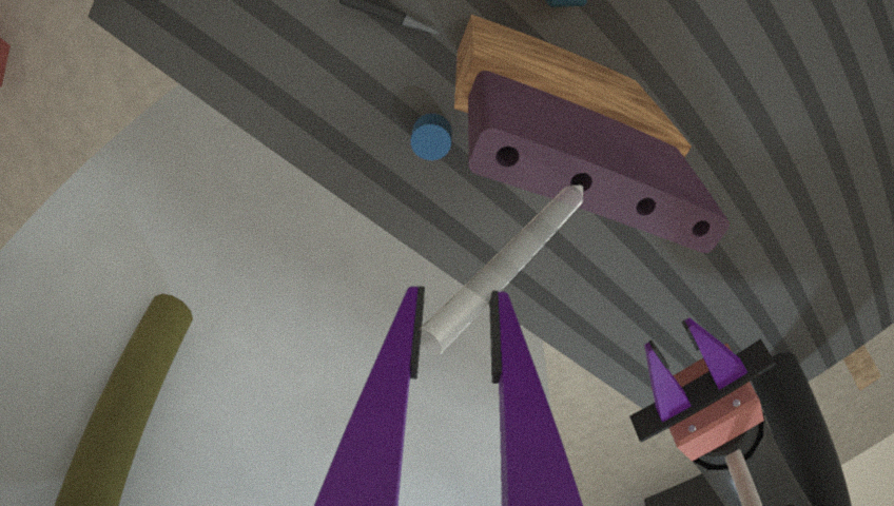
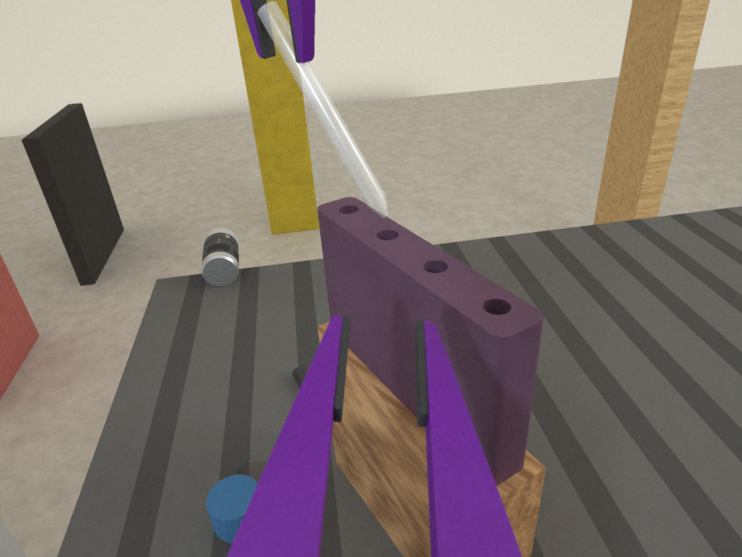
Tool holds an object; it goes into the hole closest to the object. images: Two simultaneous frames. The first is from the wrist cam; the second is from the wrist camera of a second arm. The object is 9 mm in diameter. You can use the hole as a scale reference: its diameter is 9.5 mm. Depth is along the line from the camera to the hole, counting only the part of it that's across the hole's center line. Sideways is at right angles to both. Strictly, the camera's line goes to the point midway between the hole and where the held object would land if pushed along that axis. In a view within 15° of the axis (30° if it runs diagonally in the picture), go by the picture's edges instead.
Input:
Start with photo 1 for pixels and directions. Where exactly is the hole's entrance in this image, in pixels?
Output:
x=581, y=182
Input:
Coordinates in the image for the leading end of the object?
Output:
x=580, y=187
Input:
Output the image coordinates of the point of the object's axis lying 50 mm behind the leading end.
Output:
x=519, y=251
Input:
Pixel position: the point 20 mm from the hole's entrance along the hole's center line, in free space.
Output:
x=591, y=209
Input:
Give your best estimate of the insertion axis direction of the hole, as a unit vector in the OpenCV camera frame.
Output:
[0.03, -0.63, 0.77]
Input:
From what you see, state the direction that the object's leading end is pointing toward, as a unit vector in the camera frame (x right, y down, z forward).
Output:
[0.60, -0.52, 0.61]
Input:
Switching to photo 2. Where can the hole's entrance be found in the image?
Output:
x=387, y=235
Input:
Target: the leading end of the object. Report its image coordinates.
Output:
x=385, y=217
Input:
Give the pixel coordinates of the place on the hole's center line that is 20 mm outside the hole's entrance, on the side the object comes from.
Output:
x=385, y=191
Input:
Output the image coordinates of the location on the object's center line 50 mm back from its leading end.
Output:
x=326, y=113
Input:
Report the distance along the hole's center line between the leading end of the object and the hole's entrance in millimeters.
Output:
7.3 mm
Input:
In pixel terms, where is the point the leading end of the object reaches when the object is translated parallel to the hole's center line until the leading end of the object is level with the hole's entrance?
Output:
x=386, y=232
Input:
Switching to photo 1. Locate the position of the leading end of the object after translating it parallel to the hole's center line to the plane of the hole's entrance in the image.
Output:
x=577, y=178
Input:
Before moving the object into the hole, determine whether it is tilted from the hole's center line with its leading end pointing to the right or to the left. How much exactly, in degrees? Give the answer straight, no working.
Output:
right, 31.5 deg
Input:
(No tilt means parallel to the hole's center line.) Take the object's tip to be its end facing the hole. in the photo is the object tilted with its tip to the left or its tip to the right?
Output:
right
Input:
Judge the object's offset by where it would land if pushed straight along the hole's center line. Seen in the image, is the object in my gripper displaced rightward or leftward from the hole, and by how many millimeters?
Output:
Leftward, 1.0 mm
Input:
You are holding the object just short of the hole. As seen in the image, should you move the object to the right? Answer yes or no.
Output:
Yes
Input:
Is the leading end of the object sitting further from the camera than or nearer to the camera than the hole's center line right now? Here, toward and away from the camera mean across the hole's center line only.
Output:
nearer
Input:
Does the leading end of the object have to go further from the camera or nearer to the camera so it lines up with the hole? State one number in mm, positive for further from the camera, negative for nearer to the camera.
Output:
+2.6
